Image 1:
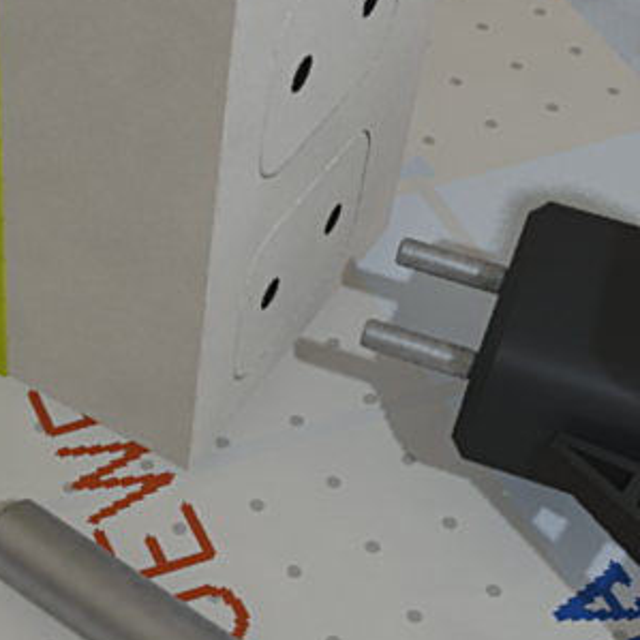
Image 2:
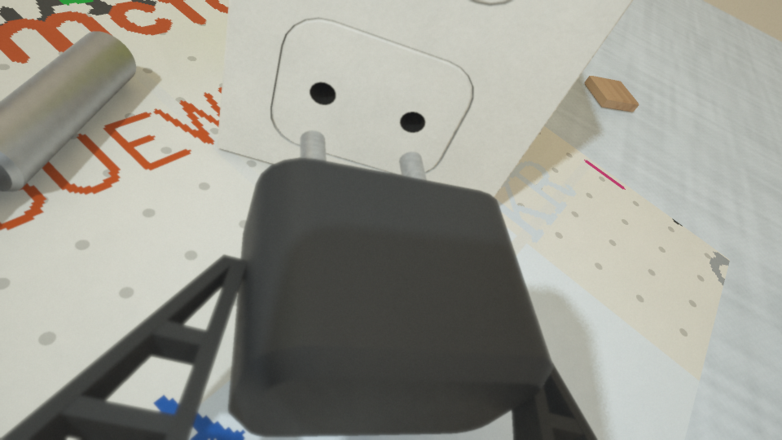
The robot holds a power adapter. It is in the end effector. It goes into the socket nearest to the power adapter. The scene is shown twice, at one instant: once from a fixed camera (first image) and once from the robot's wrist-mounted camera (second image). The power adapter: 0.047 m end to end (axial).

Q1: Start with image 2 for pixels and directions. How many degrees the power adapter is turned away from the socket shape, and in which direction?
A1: 3.3° clockwise

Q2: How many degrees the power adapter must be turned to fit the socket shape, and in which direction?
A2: 3.3° counterclockwise

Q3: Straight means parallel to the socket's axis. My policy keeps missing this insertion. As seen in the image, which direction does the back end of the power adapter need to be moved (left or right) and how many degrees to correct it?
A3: Left, 11.4 degrees

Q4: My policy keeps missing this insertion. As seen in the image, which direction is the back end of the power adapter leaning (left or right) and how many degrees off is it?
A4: Right, 11.4 degrees

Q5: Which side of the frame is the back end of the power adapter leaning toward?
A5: Right

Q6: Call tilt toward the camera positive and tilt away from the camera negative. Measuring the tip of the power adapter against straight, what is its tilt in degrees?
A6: +2.7°

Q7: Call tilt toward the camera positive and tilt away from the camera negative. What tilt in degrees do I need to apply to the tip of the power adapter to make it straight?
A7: -2.7°
